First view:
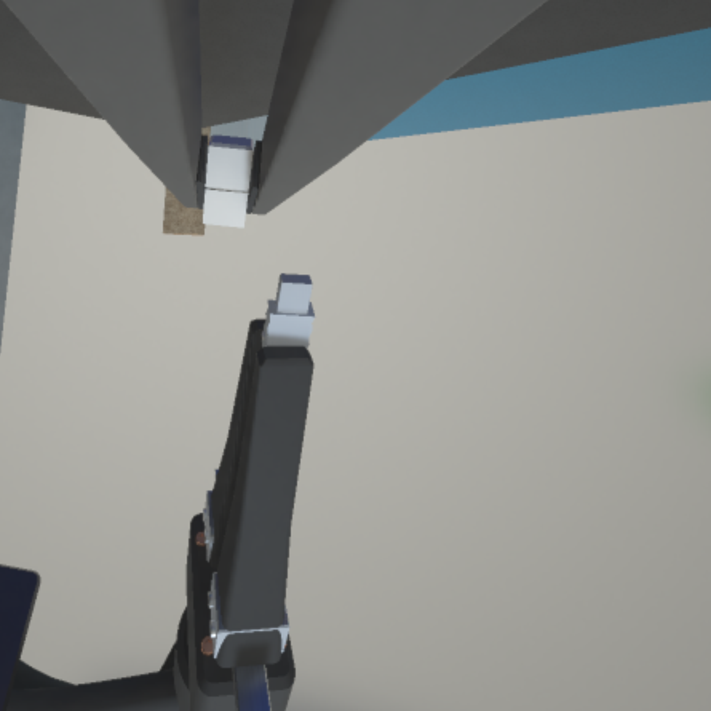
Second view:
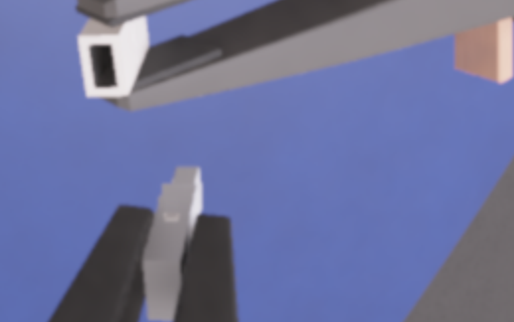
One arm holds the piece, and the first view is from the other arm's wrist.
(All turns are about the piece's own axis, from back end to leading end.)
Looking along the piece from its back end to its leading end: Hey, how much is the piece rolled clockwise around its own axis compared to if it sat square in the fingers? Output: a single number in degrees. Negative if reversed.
-5.4

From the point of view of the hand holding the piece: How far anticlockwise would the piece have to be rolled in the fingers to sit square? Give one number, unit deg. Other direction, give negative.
-5.4
